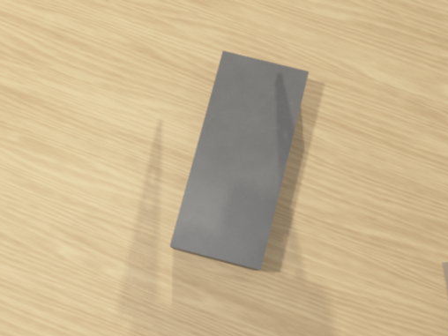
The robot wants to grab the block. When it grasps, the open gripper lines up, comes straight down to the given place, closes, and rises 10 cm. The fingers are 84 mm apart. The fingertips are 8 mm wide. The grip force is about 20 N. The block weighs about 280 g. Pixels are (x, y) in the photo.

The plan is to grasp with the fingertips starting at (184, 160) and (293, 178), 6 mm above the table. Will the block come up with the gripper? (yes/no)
yes
